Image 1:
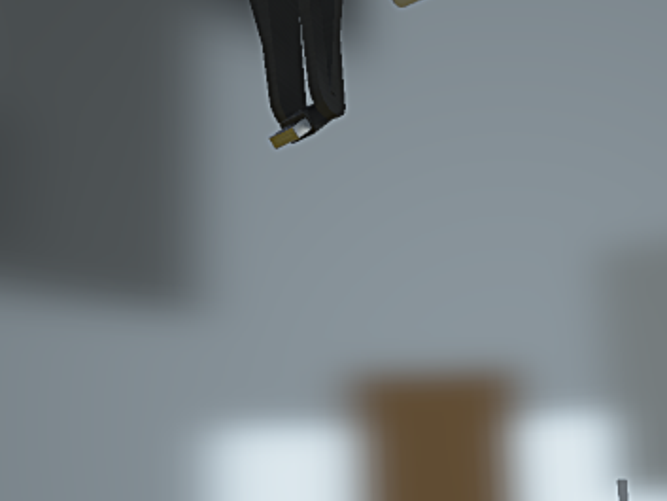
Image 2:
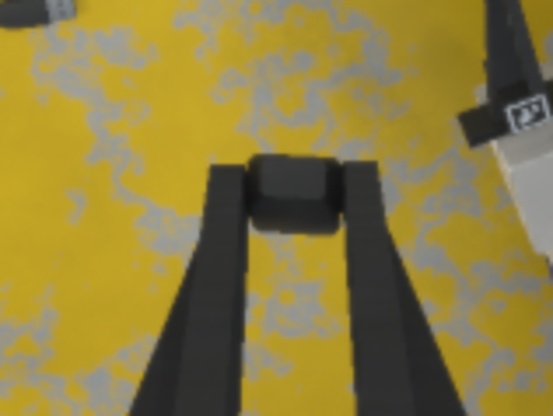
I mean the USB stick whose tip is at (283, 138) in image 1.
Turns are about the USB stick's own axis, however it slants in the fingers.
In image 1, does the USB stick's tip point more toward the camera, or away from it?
Toward
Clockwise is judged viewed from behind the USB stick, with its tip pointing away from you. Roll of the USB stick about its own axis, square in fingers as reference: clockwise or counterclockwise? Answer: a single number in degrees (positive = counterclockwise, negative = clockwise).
-4
